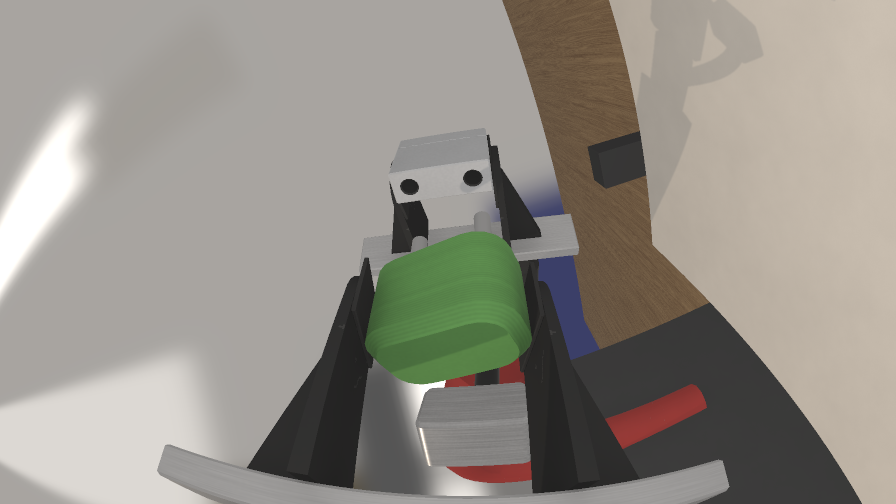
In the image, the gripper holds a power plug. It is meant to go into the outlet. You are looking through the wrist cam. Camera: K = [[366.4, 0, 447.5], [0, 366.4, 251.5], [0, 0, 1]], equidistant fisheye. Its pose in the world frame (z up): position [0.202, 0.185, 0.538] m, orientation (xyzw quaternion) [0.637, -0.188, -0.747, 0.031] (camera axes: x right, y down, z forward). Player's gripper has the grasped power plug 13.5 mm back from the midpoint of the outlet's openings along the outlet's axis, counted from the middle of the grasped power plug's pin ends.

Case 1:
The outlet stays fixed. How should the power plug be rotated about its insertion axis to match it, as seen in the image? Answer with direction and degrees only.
clockwise 17 degrees

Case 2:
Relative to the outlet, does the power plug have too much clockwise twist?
No.

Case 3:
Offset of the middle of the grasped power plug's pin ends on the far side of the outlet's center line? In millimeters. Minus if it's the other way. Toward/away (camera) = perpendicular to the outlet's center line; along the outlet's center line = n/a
6.4

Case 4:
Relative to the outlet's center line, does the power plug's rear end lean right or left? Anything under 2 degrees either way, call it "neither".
neither

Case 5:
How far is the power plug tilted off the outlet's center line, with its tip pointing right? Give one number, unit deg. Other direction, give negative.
-1

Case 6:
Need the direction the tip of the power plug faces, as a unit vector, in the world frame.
[-0.59, 0.79, -0.15]

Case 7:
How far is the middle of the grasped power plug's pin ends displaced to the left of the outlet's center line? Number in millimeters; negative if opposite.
-3.8

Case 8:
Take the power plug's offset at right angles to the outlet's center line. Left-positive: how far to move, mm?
3.8 mm

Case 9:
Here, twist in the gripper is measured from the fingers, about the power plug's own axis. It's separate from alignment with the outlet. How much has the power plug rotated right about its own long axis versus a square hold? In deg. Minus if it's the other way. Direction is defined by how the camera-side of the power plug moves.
-28

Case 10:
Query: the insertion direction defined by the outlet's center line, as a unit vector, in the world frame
[-0.60, 0.78, -0.16]

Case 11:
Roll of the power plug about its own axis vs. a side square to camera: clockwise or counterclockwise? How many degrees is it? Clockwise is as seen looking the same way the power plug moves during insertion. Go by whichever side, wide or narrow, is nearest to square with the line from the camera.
Counterclockwise, 28 degrees

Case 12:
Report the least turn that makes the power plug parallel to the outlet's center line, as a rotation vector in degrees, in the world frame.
[-1, -1, 1]
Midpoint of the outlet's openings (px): [440, 182]
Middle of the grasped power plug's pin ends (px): [450, 229]
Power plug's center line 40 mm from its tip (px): [446, 355]
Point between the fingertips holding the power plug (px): [448, 293]
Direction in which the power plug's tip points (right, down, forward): [0.02, -0.67, 0.74]
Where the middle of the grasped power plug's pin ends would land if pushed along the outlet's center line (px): [451, 201]
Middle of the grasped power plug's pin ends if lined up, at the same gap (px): [437, 208]
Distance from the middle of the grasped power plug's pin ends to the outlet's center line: 7.4 mm
